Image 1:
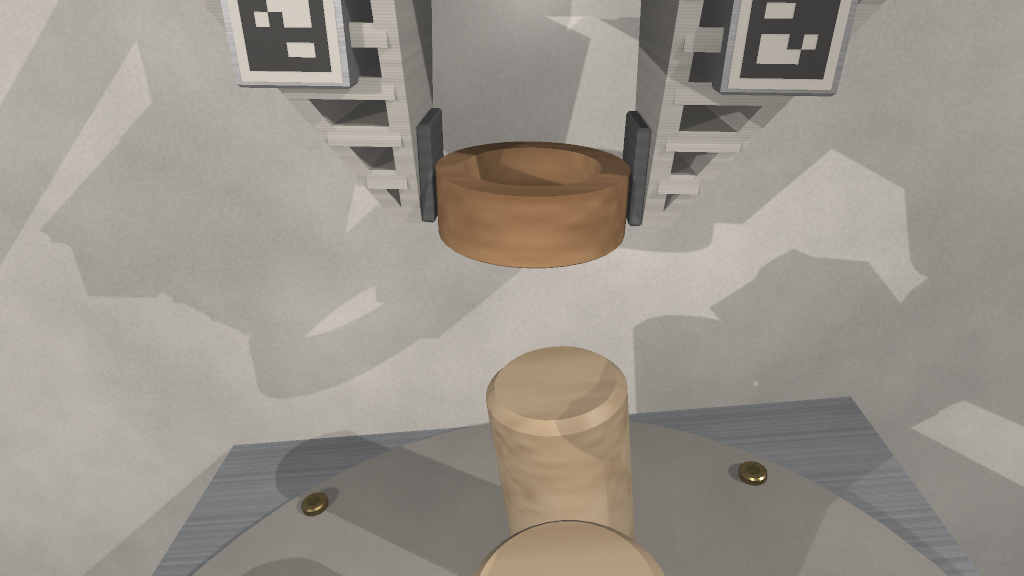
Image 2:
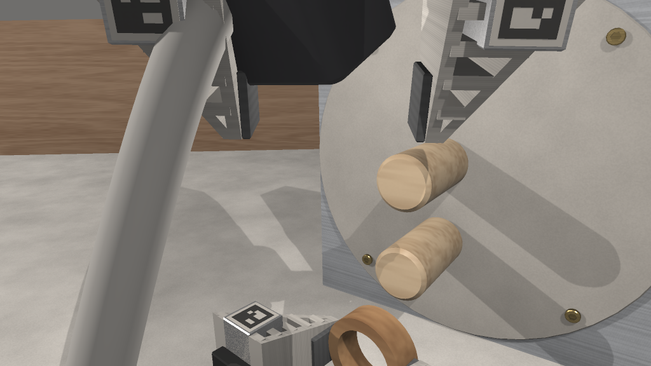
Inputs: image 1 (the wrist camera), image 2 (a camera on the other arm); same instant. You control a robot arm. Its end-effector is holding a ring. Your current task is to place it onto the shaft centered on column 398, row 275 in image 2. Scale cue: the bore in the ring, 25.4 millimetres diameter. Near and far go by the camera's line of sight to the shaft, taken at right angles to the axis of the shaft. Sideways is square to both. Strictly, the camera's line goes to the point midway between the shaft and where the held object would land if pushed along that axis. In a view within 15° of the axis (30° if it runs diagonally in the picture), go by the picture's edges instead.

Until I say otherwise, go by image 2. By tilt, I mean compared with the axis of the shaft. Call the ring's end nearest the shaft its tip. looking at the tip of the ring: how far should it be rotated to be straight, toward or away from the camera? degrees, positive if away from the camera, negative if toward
+5°
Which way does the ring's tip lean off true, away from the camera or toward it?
Toward
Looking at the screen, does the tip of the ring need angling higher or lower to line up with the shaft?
Higher
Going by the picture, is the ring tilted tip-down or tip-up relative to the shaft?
tip-down
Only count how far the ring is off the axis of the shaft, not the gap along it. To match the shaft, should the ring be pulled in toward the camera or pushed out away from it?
Pulled in
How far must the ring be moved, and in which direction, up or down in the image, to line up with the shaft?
15 mm up
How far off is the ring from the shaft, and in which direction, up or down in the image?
15 mm down
